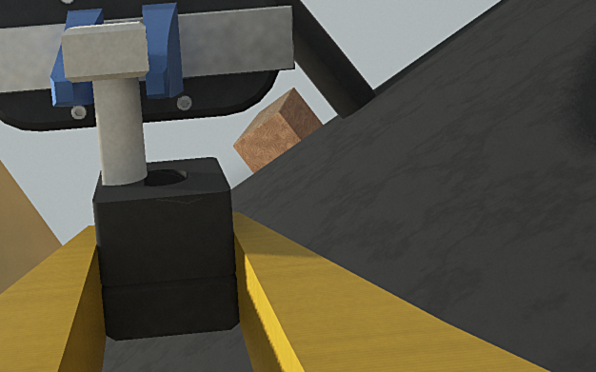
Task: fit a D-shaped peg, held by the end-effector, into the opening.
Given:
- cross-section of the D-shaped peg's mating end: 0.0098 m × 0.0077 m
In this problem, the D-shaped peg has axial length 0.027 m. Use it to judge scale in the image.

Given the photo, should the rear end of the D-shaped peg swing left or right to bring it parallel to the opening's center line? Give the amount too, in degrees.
0 degrees
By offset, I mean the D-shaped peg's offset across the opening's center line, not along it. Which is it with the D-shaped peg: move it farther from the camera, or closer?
Move it closer to the camera, 2.4 mm.
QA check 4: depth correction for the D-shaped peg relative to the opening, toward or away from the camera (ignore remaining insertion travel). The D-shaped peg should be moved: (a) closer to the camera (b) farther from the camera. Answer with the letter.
a
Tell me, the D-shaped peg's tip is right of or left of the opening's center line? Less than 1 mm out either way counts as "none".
left
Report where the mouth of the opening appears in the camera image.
[160, 177]
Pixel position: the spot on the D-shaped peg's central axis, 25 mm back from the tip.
[106, 36]
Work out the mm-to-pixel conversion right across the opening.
5.7
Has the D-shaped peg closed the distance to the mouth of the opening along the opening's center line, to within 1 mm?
yes
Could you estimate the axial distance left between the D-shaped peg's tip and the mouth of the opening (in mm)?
0.1 mm
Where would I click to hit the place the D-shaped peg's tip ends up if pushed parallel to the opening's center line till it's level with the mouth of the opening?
[119, 177]
